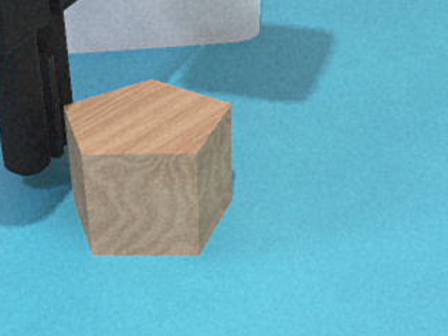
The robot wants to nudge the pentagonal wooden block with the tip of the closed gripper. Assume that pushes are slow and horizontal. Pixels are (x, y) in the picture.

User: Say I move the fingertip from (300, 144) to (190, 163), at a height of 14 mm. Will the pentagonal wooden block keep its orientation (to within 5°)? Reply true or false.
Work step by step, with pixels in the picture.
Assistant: In the picture, it goes mostly left.
The center of mass is at (147, 167).
The push's line passes through the center of mass.
Pushing left, through the center of mass, slides it with almost no turn.
Answer: true
